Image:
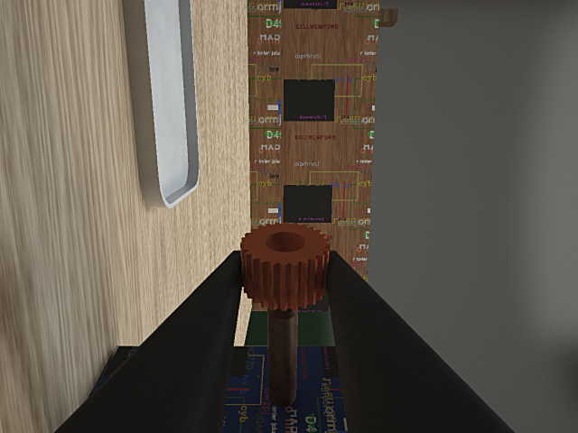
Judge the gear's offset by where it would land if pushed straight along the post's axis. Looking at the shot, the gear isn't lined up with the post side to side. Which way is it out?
Right
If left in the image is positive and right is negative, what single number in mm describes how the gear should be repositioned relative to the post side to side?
+0.8 mm
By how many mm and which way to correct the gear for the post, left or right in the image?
0.8 mm left
